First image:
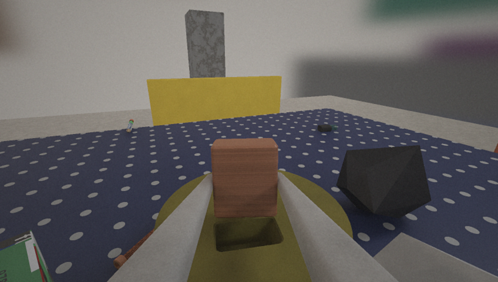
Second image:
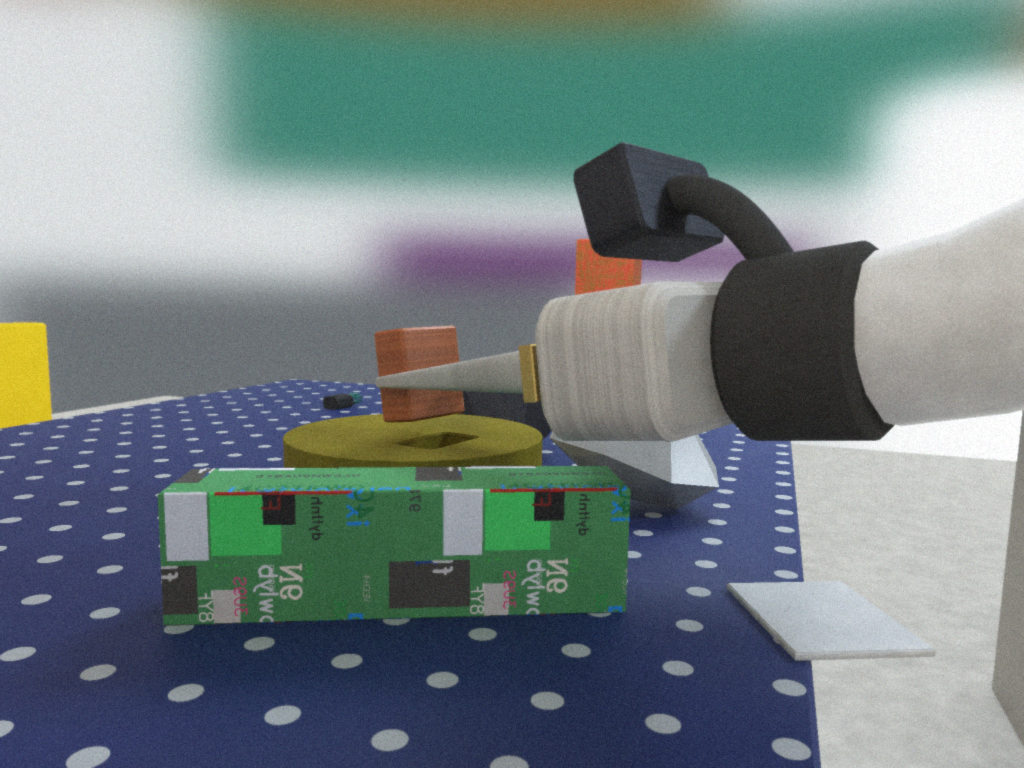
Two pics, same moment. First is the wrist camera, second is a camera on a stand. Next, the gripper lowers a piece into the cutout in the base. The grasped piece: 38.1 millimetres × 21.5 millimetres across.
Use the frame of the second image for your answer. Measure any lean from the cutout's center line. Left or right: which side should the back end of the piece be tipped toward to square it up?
Right
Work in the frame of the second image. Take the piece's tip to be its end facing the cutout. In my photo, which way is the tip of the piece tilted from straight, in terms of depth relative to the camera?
Toward the camera
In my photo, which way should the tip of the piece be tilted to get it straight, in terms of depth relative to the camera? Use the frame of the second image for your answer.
Away from the camera
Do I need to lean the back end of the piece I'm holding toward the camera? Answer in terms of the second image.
Yes.
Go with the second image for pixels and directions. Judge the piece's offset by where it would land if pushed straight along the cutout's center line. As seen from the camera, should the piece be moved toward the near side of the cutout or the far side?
near
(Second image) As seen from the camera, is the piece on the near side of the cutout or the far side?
far
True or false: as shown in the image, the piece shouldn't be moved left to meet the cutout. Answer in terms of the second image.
True
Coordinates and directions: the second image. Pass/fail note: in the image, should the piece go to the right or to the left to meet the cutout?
To the right
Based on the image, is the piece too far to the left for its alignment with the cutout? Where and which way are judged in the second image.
Yes
